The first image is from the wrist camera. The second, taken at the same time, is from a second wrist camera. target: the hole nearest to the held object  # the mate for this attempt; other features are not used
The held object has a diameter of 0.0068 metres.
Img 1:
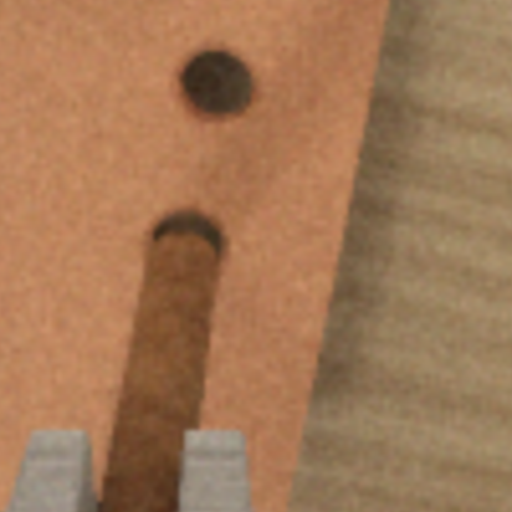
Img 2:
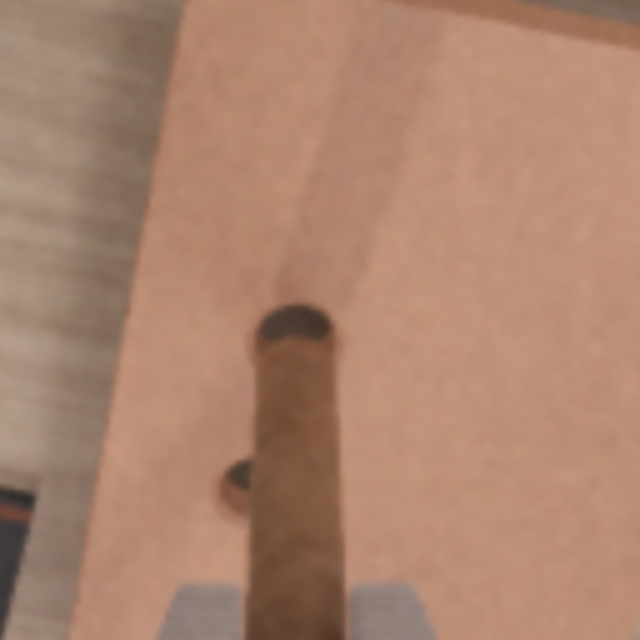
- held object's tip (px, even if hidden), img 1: (182, 262)
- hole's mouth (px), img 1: (185, 249)
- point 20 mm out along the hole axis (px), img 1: (166, 315)
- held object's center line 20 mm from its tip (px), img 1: (167, 361)
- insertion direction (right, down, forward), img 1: [0.06, -0.09, 0.99]
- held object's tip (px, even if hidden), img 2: (296, 371)
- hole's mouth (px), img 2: (295, 345)
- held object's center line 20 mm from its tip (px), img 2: (296, 484)
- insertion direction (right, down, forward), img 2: [-0.02, -0.64, 0.77]
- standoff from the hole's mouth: 4 mm
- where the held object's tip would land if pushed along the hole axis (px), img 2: (295, 345)
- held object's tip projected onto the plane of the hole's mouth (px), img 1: (186, 249)

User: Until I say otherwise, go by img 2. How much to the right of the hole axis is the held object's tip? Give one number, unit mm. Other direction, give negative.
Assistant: 0

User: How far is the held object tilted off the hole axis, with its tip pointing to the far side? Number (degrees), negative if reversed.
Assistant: 8

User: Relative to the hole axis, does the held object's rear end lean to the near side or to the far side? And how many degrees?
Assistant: 8 degrees to the near side

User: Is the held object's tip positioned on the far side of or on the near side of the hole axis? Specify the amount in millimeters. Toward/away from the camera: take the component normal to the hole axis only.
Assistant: 0 mm
